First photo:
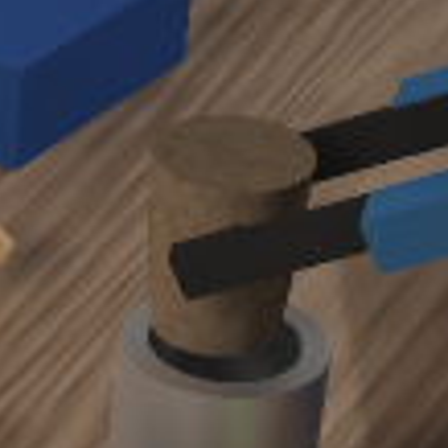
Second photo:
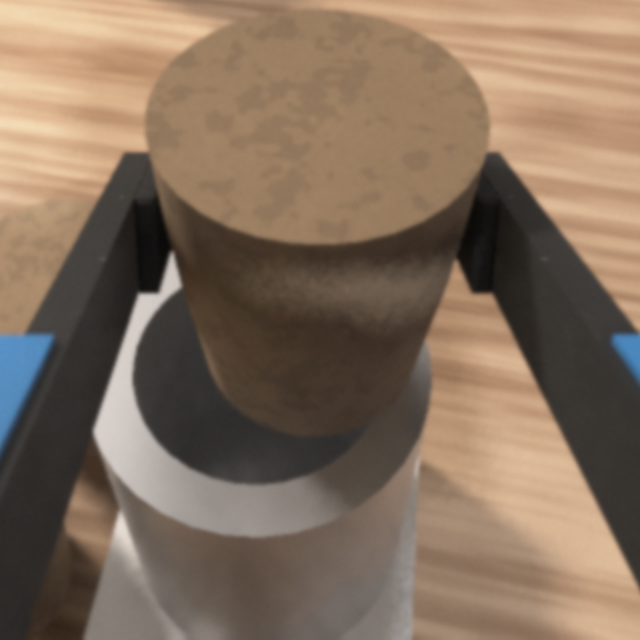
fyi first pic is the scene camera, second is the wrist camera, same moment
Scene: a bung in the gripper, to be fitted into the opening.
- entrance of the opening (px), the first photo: [225, 341]
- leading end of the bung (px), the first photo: [214, 322]
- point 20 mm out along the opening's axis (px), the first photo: [234, 261]
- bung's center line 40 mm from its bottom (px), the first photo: [232, 159]
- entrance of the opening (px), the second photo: [258, 361]
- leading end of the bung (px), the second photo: [310, 338]
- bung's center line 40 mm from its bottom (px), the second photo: [315, 122]
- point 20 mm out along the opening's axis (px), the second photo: [253, 270]
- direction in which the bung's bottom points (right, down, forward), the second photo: [0.01, 0.70, 0.71]
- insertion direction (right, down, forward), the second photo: [0.01, 0.70, 0.71]
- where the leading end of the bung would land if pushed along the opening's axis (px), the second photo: [310, 338]
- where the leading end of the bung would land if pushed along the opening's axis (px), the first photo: [214, 322]

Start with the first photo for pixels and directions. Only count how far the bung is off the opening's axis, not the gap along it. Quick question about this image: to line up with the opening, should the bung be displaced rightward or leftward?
It should be displaced rightward.

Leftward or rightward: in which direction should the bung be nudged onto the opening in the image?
Rightward

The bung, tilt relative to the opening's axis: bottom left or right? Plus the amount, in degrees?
0°

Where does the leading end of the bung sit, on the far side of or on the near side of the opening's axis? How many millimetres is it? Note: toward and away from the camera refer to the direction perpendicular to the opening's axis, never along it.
far side, 7.3 mm
